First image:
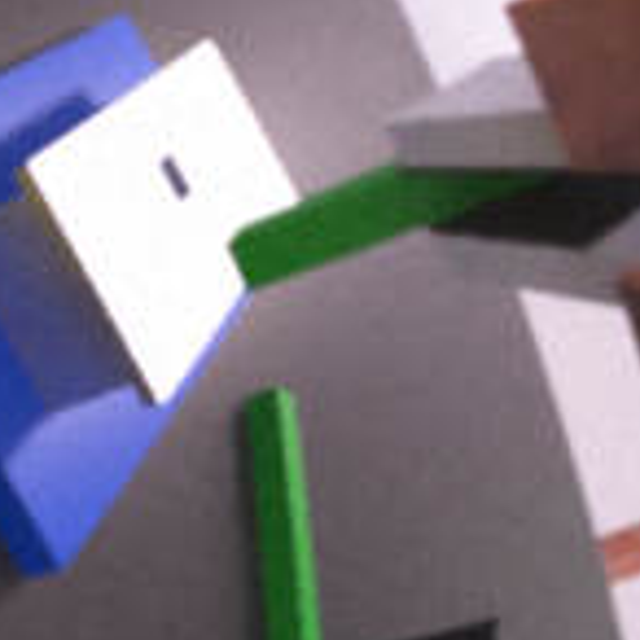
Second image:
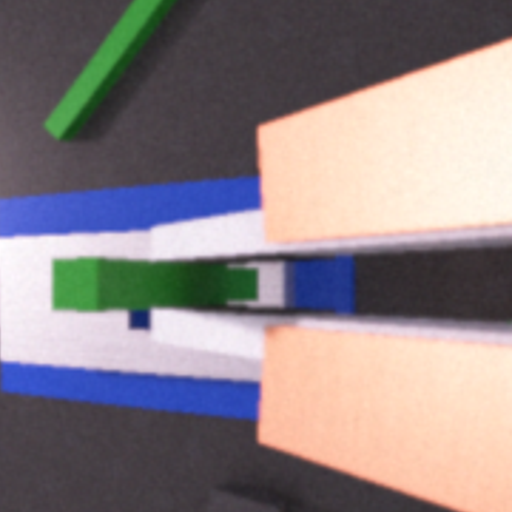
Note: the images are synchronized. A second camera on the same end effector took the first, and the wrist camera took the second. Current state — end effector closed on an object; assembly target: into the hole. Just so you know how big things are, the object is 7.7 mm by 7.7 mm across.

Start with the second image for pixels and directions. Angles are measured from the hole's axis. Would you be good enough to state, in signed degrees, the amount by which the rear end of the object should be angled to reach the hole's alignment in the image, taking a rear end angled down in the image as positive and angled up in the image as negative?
+2°
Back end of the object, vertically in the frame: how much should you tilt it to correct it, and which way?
2°, down
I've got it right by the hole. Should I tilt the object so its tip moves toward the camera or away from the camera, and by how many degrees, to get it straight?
Tip toward the camera, 2°
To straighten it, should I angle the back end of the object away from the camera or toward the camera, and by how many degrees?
Away from the camera, 2 degrees
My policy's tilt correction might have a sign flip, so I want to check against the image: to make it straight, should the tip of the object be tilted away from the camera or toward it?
The tip should be tilted toward the camera.
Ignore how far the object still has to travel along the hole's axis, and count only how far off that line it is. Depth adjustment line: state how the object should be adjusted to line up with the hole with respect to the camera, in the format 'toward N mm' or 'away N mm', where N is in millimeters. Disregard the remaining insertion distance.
away 38.5 mm
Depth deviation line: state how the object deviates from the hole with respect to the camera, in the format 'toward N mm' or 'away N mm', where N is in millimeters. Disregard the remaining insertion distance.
toward 38.5 mm
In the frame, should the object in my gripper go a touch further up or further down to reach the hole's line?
down
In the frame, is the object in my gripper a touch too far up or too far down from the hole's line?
up
